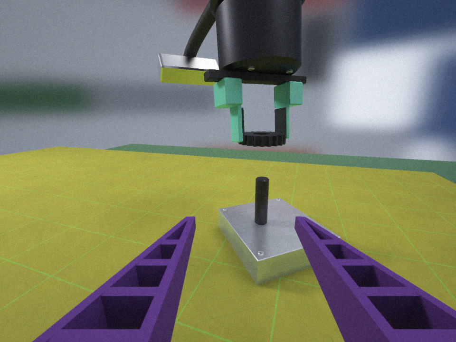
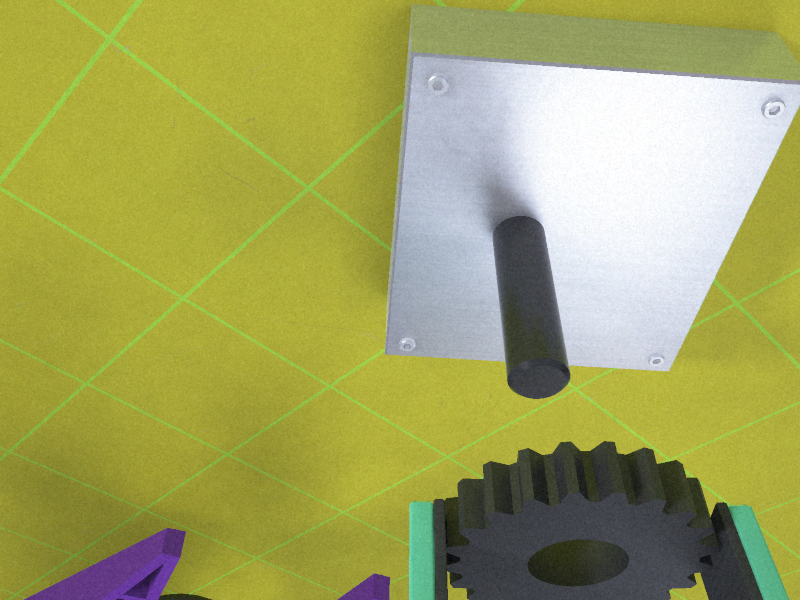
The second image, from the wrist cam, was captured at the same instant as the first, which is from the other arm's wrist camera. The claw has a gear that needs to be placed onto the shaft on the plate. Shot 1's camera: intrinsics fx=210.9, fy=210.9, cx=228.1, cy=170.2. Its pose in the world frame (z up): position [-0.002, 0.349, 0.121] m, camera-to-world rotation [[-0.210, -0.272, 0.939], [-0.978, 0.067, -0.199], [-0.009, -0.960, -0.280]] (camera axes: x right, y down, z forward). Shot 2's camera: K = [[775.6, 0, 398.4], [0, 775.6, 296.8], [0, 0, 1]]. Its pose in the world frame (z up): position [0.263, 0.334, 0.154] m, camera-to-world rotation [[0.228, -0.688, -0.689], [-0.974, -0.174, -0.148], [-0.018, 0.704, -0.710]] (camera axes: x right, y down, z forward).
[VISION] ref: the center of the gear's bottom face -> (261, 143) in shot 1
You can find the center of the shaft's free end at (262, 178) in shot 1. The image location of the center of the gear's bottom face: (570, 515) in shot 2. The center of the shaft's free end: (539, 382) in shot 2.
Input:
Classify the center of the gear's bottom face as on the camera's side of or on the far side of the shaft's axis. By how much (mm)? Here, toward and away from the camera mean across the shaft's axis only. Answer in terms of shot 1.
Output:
4.3 mm to the far side
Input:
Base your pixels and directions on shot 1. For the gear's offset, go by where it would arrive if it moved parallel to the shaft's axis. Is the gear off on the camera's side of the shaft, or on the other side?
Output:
the other side
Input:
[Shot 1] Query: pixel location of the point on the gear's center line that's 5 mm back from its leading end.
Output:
(261, 137)
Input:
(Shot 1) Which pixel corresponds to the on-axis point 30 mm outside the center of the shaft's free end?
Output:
(263, 143)
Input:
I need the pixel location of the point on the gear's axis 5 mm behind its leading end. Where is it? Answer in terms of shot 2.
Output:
(575, 545)
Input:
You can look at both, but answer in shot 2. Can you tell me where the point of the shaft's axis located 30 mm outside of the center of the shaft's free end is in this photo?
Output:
(560, 533)
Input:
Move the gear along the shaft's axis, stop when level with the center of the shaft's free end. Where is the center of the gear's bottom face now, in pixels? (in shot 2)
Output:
(547, 366)
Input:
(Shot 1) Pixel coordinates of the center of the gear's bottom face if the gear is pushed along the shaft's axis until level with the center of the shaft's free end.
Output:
(260, 176)
